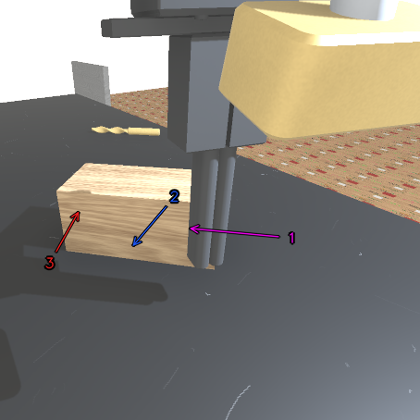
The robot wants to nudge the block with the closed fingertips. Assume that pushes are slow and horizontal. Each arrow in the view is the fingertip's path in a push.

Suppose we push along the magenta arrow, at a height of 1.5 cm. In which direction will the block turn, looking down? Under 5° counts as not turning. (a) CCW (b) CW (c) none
c
